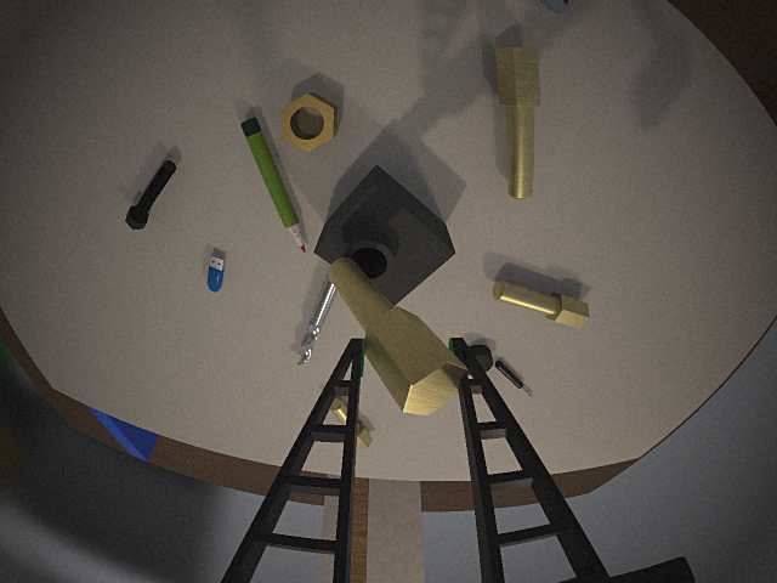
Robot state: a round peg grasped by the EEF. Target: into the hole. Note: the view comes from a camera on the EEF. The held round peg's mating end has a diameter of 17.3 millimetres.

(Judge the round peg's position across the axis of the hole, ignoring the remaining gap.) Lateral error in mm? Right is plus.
-14.9 mm

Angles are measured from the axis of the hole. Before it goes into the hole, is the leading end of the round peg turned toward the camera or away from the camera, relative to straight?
away

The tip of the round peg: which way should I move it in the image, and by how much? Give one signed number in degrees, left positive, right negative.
-24.9°

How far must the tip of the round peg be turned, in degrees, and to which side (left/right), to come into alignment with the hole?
24.9 degrees, right

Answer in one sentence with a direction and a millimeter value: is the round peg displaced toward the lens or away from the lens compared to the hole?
It is displaced 3.1 mm away from the lens.

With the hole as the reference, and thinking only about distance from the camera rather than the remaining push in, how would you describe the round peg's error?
Further from the camera than the target

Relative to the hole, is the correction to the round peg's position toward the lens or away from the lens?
Toward the lens
